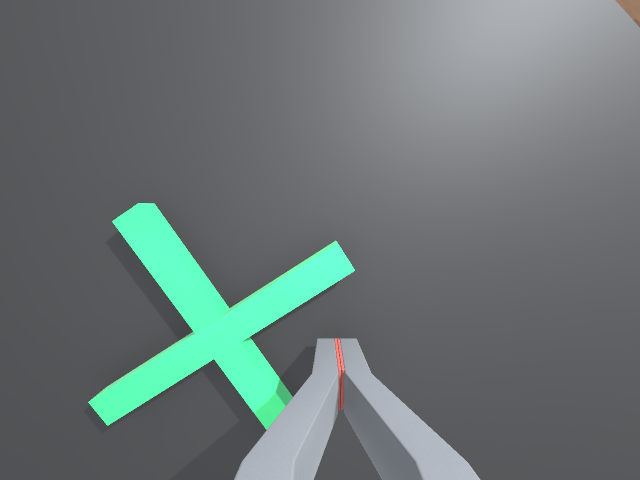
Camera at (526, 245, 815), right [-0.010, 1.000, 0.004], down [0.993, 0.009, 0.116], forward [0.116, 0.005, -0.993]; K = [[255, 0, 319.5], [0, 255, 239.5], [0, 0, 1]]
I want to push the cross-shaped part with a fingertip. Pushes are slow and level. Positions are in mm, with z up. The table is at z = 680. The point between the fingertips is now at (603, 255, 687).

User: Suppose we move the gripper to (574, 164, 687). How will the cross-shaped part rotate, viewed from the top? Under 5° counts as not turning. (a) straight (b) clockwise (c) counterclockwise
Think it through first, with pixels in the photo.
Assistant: The push goes from (336, 355) to (161, 301).
In the photo, it goes mostly left.
The center of mass is at (222, 332).
The push's line passes above the center of mass.
Pushing left, above the center of mass, turns it counterclockwise.
Answer: c

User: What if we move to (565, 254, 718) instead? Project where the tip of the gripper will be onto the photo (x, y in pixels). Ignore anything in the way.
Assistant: (340, 308)

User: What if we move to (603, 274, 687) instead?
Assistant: (371, 355)
